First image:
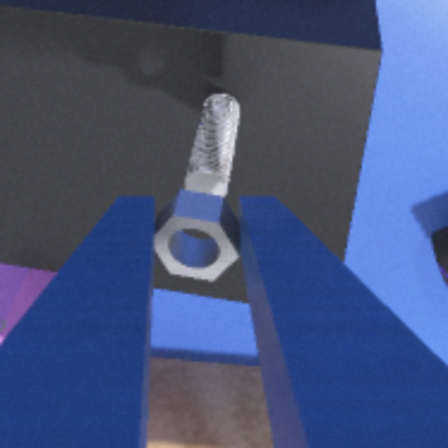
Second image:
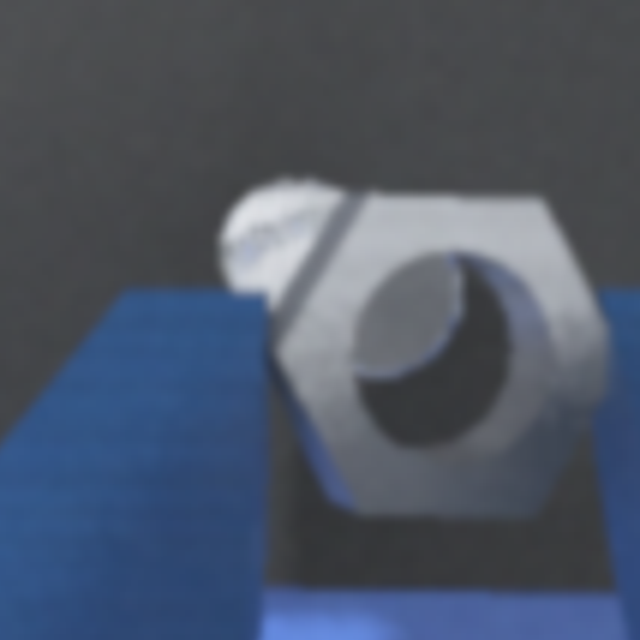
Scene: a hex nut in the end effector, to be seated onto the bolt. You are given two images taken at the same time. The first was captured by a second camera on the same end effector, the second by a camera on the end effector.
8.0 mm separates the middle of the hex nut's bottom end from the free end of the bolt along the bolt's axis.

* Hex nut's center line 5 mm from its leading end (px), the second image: (452, 355)
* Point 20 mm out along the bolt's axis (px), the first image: (183, 295)
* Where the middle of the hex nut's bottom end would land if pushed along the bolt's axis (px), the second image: (372, 324)
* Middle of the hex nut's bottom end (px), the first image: (200, 220)
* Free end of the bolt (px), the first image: (205, 187)
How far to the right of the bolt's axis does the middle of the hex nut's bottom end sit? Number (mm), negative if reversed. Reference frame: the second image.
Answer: 0
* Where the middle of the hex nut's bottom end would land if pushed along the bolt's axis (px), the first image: (208, 181)
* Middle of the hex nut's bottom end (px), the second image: (417, 346)
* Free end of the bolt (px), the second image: (382, 292)
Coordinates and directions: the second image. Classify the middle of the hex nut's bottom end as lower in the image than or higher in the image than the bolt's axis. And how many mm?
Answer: Lower, 1 mm
